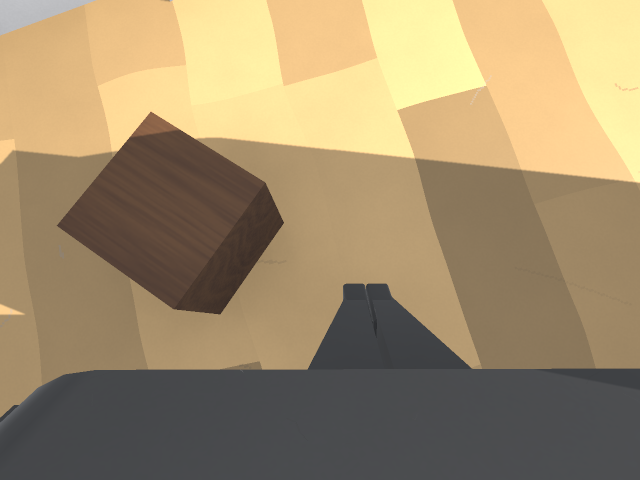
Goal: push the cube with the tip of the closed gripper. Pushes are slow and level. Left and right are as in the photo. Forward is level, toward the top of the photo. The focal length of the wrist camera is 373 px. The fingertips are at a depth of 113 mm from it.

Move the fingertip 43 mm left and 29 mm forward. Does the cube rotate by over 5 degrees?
Yes

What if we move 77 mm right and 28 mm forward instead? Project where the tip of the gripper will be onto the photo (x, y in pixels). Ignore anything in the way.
[610, 216]
